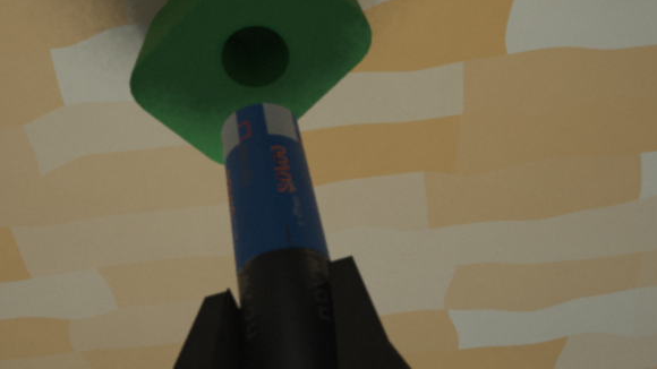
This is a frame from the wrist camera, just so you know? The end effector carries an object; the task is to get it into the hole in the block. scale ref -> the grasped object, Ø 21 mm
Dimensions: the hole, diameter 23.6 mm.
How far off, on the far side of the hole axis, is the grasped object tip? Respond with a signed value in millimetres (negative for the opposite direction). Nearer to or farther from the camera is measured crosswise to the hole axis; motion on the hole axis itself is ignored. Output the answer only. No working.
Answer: -1.2
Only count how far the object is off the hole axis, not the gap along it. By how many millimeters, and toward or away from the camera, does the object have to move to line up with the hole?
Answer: 1.2 mm away from the camera.
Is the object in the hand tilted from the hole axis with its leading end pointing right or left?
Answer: left
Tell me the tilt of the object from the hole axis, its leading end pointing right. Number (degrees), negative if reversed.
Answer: -5.5
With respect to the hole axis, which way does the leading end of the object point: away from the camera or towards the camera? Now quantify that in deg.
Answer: 15.7 degrees towards
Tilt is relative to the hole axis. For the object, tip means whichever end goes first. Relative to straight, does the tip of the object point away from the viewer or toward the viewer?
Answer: toward
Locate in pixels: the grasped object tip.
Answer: (259, 129)
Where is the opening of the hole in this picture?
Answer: (255, 59)
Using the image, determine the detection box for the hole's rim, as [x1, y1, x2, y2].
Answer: [221, 28, 289, 90]
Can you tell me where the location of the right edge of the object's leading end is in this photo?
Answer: (298, 125)
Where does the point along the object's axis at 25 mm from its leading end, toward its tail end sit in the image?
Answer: (273, 206)
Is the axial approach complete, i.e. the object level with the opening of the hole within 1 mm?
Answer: no
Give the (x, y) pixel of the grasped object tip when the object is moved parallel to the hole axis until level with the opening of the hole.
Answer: (256, 56)
